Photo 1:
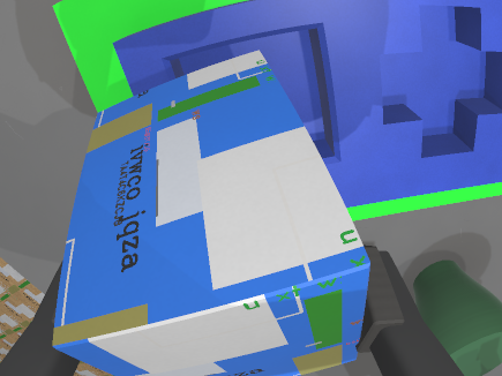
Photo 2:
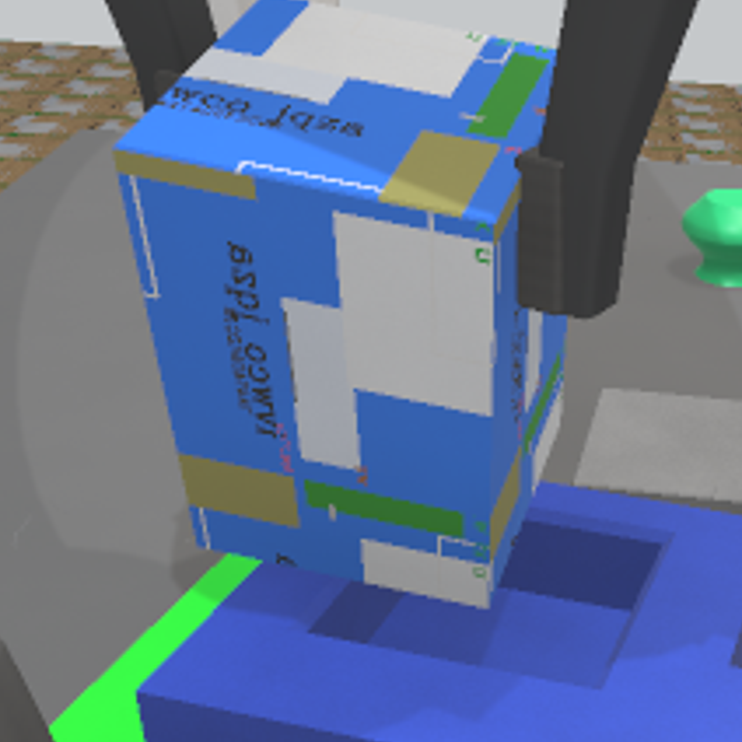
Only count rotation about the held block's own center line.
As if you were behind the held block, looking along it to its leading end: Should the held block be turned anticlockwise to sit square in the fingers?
no
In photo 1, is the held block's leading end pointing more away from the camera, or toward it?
away
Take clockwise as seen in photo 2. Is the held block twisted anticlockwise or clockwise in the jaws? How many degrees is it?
18 degrees anticlockwise
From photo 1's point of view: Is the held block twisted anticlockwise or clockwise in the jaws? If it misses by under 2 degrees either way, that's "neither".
anticlockwise
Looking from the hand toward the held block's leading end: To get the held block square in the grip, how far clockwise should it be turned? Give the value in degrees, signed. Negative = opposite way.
18
